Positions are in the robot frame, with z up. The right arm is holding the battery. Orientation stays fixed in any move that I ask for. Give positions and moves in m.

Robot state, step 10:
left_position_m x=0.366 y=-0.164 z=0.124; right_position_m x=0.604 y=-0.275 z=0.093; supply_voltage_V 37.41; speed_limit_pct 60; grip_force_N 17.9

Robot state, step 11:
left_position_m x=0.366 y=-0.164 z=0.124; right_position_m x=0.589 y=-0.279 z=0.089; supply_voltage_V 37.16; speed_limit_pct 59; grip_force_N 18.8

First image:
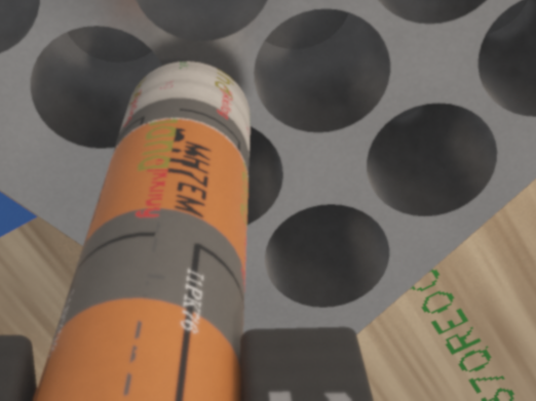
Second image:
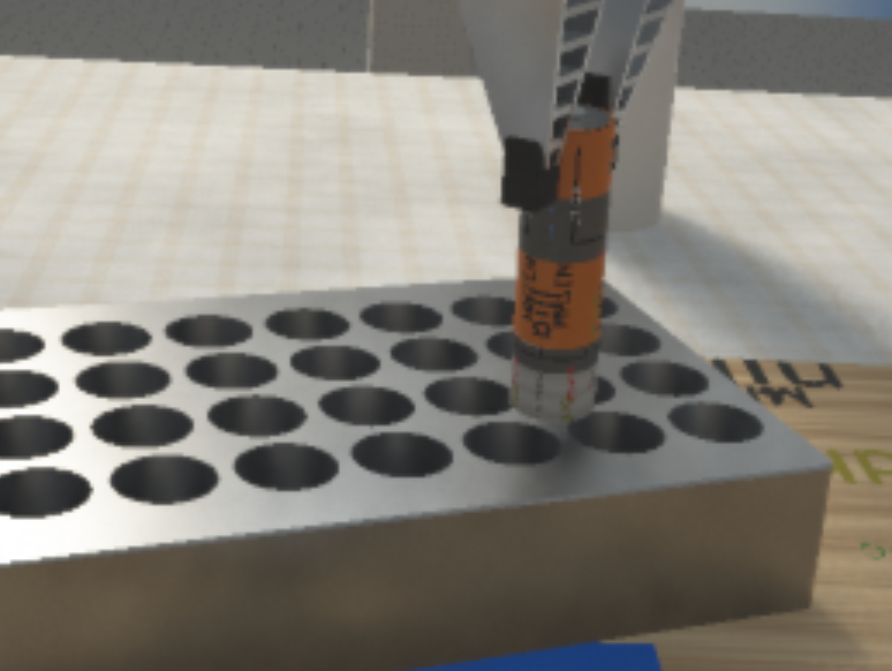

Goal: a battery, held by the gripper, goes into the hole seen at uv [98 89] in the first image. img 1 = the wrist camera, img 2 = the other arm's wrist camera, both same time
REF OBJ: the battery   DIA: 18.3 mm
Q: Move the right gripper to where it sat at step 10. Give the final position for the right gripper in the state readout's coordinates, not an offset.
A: x=0.604 y=-0.275 z=0.093
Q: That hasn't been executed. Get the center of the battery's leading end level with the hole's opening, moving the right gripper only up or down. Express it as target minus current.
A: x=0.000 y=0.000 z=-0.005
